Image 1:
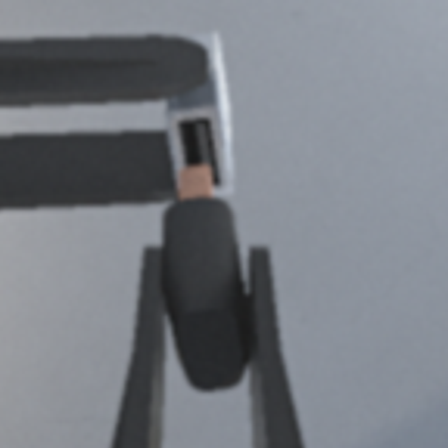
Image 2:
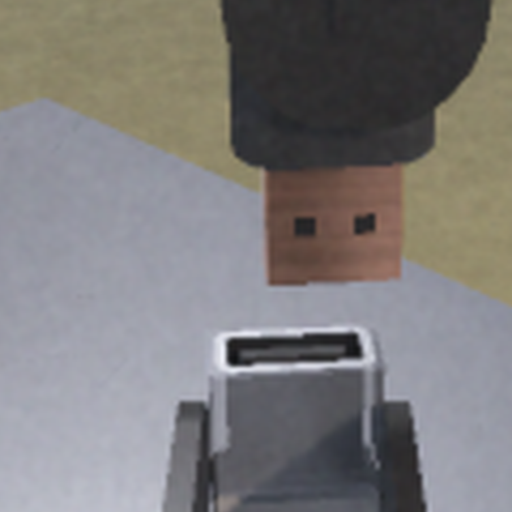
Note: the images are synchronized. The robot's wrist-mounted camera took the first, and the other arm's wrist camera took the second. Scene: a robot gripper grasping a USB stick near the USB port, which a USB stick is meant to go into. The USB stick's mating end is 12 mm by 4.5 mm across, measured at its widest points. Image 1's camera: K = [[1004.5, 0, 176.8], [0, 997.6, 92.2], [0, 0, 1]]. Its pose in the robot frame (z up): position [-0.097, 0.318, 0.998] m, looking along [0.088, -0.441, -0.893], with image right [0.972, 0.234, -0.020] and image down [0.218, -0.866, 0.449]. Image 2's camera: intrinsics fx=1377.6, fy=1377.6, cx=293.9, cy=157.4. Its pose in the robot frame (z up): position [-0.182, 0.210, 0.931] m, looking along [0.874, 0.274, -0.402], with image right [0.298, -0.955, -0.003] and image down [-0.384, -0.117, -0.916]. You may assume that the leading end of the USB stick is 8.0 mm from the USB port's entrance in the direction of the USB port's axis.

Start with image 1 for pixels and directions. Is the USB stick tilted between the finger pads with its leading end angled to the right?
no

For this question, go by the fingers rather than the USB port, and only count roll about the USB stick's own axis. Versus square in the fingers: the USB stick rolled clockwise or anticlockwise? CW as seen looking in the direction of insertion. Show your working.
Across its leading end, its midline runs from (184, 202) to (214, 198)
Square in the fingers, that would run from (184, 201) to (214, 200)
So it's rolled about 8° anticlockwise
Answer: anticlockwise

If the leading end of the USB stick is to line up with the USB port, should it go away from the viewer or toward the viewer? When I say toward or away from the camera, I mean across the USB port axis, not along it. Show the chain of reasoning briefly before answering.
Image 1: leading end at (199, 200), USB port at (199, 153)
Image 2: leading end at (331, 273), USB port at (294, 349)
Let g be the gap along the axis, d the offset away from image 1's camera, and s the offset to the right in image 1
s ≈ 0.1 mm
In image 1 it looks 6.9 mm out along the axis: 0.5 g + 0.86 d = 6.9
In image 2 it looks 6.7 mm out along the axis: 0.85 g - 0.03 d + 0.52 s = 6.7
Solving: g = 7.9 mm, d = 3.4 mm
Answer: toward

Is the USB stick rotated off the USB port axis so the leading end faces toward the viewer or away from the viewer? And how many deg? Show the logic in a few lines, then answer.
Leading end at (199, 200)
30 mm back along its center line: (209, 332)
If it were straight, that would be at (199, 334)
The difference has a component of 2.0 px toward the viewer
At about 6.43 px/mm, that's 2.0 / 6.43 = 0.3 mm
Its back end leans asin(0.3 / 30) = 1° that way, so its leading end points away from the viewer
Answer: 1 degree away
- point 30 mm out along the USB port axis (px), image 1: (198, 272)
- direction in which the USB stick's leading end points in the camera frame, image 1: [-0.02, -0.44, 0.90]
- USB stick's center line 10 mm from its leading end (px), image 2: (331, 169)
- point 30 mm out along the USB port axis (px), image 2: (293, 39)
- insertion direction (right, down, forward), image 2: [0.00, 0.92, 0.40]
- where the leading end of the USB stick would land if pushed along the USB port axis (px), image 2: (330, 349)
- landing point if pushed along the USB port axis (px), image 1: (199, 172)

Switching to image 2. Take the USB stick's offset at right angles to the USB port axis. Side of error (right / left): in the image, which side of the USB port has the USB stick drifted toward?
Right

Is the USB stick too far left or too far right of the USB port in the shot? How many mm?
Right, 3.4 mm
